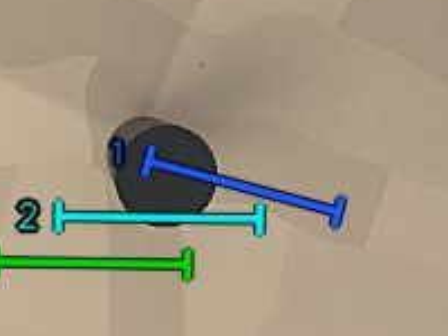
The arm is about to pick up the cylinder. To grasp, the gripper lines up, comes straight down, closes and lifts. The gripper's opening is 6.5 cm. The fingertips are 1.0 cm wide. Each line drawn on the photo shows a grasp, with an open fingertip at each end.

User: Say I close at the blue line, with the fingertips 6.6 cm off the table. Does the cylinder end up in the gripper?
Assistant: No
